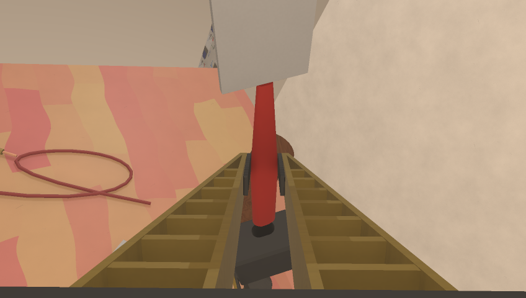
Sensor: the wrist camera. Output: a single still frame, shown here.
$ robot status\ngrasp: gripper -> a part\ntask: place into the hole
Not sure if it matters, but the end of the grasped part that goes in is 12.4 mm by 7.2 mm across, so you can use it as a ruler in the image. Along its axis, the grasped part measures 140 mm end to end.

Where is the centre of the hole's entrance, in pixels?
[263, 229]
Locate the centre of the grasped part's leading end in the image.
[263, 221]
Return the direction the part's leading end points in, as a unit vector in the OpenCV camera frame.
[0.00, 0.62, 0.79]
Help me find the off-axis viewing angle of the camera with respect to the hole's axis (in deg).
25.0 deg
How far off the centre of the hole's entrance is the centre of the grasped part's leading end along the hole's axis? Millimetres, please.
27 mm
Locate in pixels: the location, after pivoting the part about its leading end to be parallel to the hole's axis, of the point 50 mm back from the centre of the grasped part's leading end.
[252, 172]
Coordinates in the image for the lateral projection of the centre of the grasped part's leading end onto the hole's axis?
[258, 208]
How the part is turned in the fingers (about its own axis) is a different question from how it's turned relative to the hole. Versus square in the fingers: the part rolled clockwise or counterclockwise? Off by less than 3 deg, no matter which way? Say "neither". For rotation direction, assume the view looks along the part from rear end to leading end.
counterclockwise
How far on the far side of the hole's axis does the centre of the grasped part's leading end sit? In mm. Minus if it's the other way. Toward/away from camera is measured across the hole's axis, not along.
-9
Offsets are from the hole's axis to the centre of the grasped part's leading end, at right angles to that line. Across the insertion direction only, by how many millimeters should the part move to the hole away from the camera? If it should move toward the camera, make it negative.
+9 mm
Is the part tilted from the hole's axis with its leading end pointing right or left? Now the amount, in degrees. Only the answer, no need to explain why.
left, 6.1 deg
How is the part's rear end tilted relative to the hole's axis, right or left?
right
